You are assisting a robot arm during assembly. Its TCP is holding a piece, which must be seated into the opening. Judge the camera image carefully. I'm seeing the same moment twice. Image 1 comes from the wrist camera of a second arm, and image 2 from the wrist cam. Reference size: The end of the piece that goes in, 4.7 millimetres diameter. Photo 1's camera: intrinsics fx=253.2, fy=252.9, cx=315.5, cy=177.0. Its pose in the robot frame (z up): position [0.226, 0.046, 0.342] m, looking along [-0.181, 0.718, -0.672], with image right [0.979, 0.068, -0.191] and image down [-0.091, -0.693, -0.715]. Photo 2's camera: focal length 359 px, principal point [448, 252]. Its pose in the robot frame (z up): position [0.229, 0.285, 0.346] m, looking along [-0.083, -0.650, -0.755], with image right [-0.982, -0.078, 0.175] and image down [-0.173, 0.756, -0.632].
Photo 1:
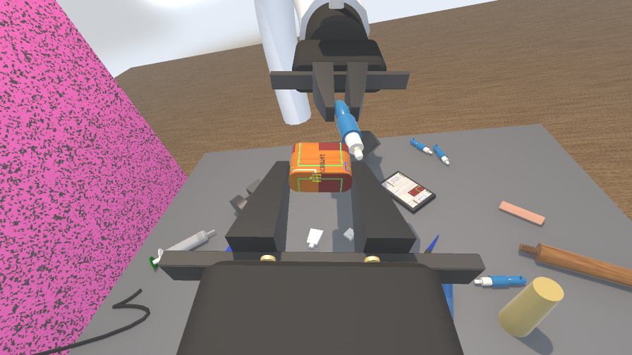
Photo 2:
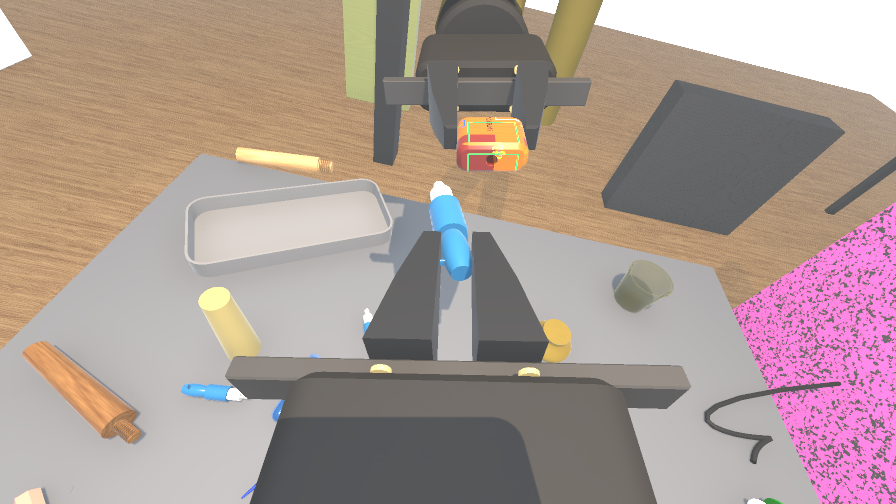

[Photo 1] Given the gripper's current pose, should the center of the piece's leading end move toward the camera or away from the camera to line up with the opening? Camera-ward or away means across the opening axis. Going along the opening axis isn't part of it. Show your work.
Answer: Photo 1: leading end at [359, 158], opening at [321, 150]
Photo 2: leading end at [438, 184], opening at [491, 160]
Let g be the gap along the axis, d the offset away from photo 1's camera, and s the offset to the right in photo 1
s ≈ 21.3 mm
In photo 1 it looks -4.4 mm out along the axis: 0.65 g - 0.75 d + 0.09 s = -4.4
In photo 2 it looks 6.9 mm out along the axis: 0.54 g + 0.81 d - 0.24 s = 6.9
Solving: g = 4.2 mm, d = 12.0 mm
So: toward
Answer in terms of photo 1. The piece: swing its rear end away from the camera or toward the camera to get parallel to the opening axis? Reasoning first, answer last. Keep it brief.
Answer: Leading end at [359, 158]
50 mm back along its center line: [340, 107]
If it were straight, that would be at [352, 111]
The difference has a component of 5.1 px toward the camera
At about 1.22 px/mm, that's 5.1 / 1.22 = 4.2 mm
Its rear end leans asin(4.2 / 50) = 5° that way, so its leading end points away from the camera
So: away
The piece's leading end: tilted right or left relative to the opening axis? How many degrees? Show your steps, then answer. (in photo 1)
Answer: Leading end at [359, 158]
50 mm back along its center line: [340, 107]
If it were straight, that would be at [352, 111]
The difference has a component of 12.4 px left
At about 1.41 px/mm, that's 12.4 / 1.41 = 8.8 mm
Its rear end leans asin(8.8 / 50) = 10° that way, so its leading end points right
So: right, 10°
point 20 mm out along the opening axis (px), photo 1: [321, 128]
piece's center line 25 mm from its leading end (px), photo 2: [447, 218]
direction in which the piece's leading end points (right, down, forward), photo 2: [-0.16, -0.67, 0.73]
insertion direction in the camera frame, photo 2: [0.03, -0.72, 0.69]
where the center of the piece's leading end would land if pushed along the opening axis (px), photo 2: [438, 178]
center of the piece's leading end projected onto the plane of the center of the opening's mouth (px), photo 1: [360, 163]
